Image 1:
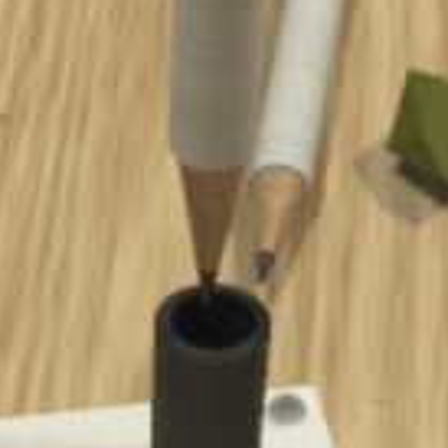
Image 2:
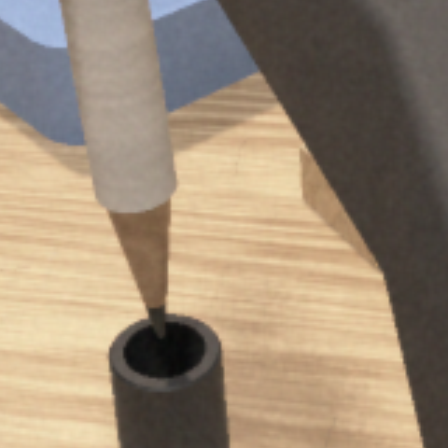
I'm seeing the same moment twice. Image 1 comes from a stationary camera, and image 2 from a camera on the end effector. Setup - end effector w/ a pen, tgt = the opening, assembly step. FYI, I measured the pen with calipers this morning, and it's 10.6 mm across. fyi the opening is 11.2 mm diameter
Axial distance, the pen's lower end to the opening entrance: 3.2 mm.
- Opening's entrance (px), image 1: [213, 320]
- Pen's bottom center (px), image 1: [206, 301]
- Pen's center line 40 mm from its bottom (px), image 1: [217, 20]
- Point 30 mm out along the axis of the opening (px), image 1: [224, 127]
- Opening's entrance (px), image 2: [164, 349]
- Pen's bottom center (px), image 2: [161, 335]
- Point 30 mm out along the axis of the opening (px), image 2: [145, 160]
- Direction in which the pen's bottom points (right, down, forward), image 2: [0.13, 0.91, 0.39]
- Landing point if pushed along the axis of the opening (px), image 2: [163, 354]
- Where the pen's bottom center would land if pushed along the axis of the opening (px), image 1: [205, 320]
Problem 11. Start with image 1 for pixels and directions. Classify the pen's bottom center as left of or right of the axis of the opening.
Left
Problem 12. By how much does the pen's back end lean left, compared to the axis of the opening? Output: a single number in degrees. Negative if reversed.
1
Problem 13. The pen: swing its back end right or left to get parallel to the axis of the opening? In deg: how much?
Right, 1°
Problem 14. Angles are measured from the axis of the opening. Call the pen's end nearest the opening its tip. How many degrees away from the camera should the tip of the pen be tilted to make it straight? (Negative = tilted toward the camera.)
3°
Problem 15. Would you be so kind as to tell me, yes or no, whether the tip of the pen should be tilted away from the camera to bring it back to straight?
Yes
